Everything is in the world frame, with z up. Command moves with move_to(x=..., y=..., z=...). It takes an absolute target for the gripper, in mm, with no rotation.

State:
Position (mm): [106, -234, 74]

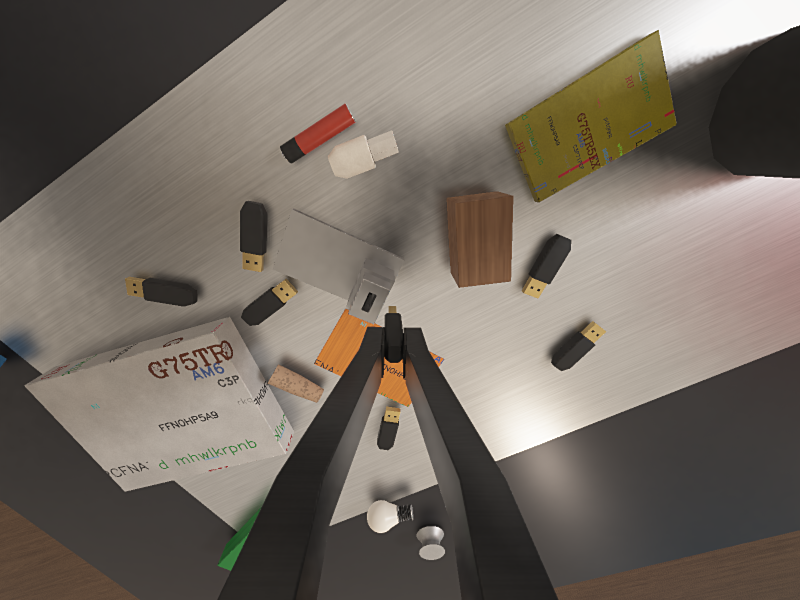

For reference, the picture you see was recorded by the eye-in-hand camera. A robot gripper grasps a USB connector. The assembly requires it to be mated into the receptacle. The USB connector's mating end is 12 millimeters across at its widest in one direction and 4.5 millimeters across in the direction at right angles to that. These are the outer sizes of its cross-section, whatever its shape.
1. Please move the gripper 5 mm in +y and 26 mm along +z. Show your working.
Now at [106, -234, 74]
Move by [0, 5, 26]
x: 106 + 0 = 106
y: -234 + 5 = -229
z: 74 + 26 = 100
So: move_to(x=106, y=-229, z=100)
